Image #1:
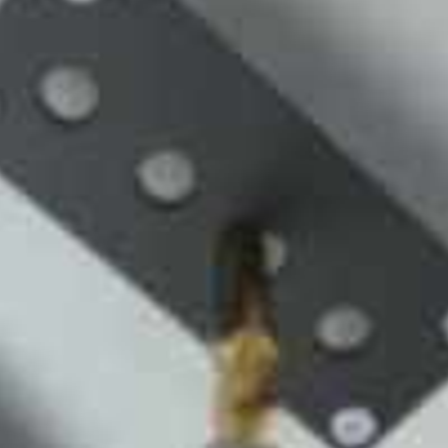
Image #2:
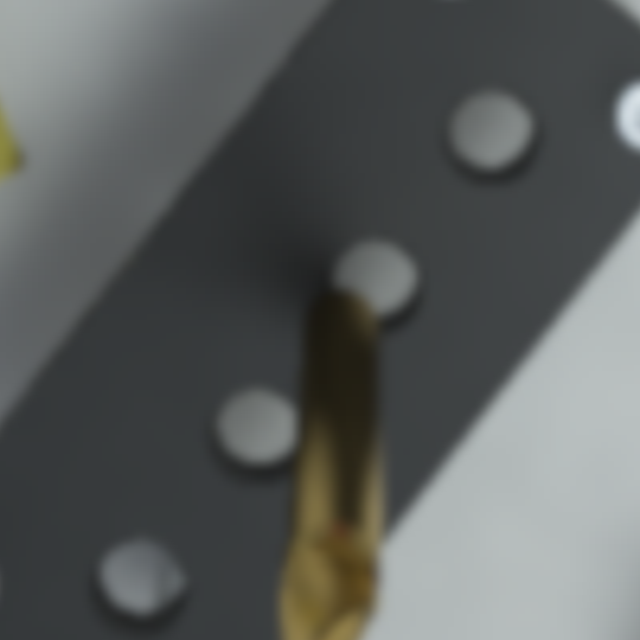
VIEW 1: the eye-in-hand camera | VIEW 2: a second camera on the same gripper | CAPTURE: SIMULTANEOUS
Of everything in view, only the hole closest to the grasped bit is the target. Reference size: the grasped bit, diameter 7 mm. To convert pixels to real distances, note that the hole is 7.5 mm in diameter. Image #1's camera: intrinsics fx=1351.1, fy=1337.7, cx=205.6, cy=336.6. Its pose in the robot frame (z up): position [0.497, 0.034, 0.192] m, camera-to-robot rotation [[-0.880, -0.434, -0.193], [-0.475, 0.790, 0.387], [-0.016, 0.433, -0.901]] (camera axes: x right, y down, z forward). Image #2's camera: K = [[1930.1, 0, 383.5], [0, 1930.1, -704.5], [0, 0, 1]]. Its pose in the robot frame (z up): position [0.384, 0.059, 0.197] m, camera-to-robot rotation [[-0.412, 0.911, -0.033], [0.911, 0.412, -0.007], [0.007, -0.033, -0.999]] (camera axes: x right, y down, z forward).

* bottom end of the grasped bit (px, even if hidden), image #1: [241, 241]
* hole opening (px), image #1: [258, 259]
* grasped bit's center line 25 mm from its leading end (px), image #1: [243, 318]
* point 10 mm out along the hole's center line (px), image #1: [260, 288]
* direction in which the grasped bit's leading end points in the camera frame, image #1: [0.02, -0.43, 0.90]
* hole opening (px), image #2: [374, 287]
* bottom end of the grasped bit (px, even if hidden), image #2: [341, 324]
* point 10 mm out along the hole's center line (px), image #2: [375, 343]
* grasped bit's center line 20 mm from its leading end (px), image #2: [337, 449]
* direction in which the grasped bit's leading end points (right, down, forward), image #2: [-0.01, 0.03, 1.00]
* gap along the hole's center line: 0.14 cm
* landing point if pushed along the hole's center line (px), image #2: [341, 316]
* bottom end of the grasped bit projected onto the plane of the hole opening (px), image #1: [241, 237]
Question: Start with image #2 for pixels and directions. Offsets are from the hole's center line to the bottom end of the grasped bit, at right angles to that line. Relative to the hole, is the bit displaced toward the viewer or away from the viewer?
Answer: Away from the viewer
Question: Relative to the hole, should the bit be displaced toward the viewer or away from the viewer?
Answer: Toward the viewer
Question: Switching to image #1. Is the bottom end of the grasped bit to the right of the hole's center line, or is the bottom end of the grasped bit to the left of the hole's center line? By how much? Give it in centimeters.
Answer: 0.22 cm left
